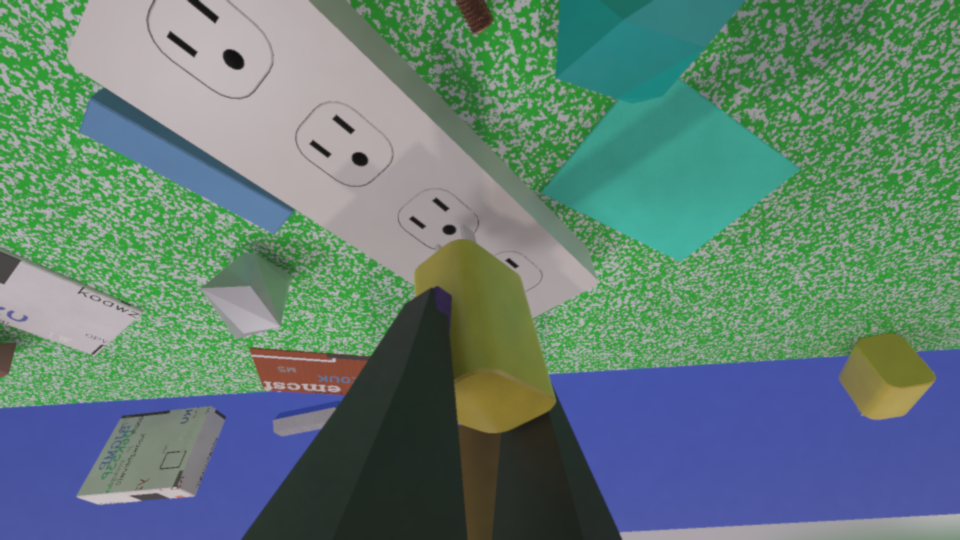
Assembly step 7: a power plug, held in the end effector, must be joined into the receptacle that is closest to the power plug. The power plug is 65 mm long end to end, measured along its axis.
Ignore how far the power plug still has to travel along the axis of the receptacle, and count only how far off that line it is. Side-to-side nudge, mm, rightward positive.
-10 mm

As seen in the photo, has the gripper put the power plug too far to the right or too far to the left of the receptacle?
It has put it too far to the right.

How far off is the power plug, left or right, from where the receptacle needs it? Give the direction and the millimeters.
10 mm right

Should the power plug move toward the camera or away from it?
toward

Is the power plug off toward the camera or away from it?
away

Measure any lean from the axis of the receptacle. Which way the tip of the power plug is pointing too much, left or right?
It points too much to the left.
